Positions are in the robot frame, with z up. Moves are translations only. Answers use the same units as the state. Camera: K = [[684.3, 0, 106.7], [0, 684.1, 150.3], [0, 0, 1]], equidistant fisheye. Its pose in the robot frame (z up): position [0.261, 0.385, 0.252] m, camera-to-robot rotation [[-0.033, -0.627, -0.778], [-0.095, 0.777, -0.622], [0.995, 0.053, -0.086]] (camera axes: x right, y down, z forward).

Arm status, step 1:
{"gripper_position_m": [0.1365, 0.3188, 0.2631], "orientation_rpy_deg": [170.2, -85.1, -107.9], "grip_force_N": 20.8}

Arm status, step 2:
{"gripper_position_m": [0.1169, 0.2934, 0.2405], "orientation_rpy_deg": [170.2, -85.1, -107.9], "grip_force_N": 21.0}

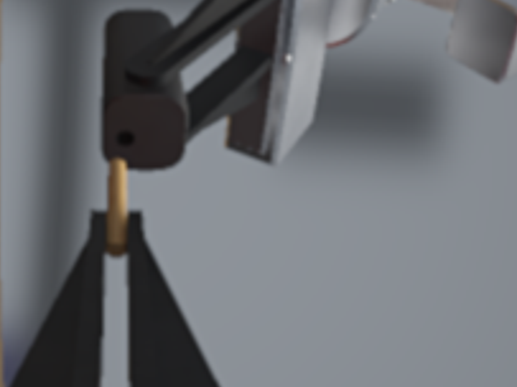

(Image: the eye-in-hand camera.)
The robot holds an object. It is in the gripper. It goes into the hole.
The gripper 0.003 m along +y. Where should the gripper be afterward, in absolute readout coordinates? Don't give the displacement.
[0.1169, 0.2964, 0.2405]
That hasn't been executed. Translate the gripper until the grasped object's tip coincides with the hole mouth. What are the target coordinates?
[0.1152, 0.2813, 0.2421]
